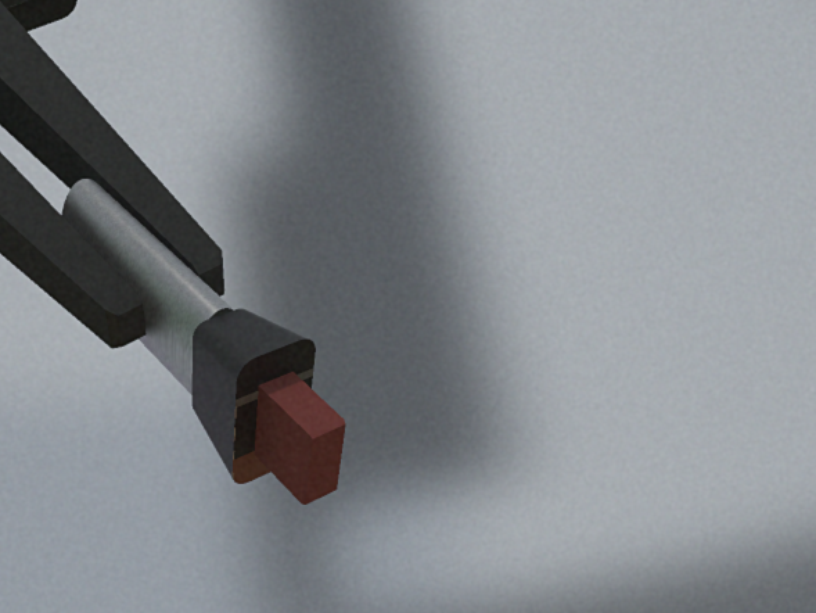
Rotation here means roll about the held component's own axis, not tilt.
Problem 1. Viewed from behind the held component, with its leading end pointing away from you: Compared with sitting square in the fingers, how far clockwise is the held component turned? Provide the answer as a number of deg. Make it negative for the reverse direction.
-8
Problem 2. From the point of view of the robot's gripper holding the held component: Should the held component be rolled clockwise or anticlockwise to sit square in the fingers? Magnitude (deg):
clockwise, 8°
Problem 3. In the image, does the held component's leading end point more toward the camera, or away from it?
toward
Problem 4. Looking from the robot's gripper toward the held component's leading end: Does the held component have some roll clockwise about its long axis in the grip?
no
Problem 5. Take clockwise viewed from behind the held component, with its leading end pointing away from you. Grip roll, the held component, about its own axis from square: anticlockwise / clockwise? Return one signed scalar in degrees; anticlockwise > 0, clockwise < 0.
8
